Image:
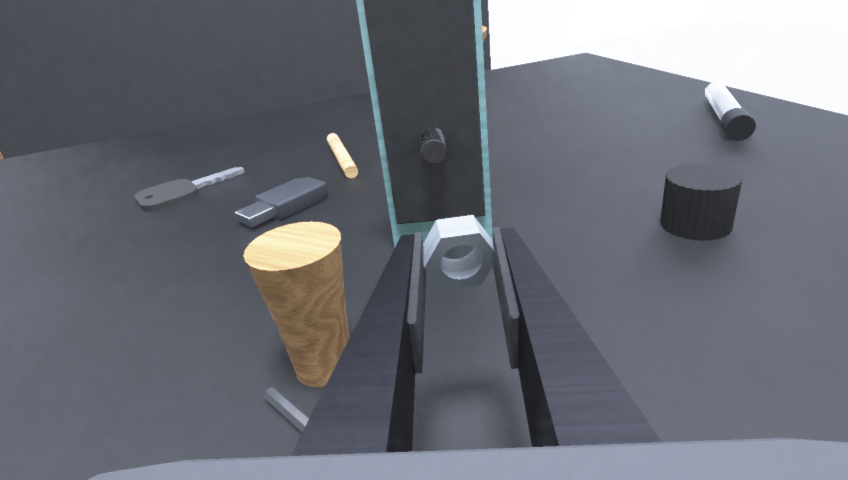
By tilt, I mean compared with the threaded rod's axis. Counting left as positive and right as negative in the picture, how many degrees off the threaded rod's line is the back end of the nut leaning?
-6°
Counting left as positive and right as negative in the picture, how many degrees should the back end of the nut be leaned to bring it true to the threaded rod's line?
6°
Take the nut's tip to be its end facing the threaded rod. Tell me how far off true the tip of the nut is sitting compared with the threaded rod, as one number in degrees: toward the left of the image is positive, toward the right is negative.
6°
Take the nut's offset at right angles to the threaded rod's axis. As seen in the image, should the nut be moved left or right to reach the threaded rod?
Left
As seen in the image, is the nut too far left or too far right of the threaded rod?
Too far right
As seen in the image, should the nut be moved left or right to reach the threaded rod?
Left
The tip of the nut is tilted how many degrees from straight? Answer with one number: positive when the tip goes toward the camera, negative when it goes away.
+6°
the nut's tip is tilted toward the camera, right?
yes
